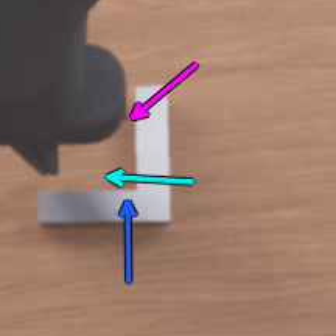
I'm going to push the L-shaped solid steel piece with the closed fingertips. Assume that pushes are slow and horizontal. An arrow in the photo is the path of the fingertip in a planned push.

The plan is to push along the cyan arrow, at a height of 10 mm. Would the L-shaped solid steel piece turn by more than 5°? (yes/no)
no
